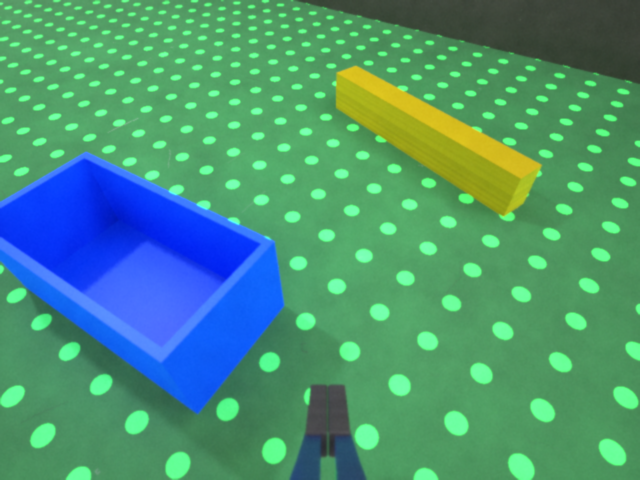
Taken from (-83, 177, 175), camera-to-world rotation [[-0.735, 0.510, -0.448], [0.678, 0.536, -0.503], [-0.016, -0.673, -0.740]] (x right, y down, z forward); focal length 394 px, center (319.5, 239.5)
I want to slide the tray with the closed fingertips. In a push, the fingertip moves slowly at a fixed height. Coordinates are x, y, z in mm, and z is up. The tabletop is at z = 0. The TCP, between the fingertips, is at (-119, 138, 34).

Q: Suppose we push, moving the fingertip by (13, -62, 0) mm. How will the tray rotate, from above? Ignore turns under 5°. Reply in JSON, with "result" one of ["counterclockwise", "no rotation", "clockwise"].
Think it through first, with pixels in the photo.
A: The push goes from (327, 394) to (204, 307).
In the photo, it goes mostly left.
The center of mass is at (138, 273). Projected to the push's height, it's at (127, 255).
The push's line passes through the center of mass.
Pushing left, through the center of mass, slides it with almost no turn.
Answer: {"result": "no rotation"}
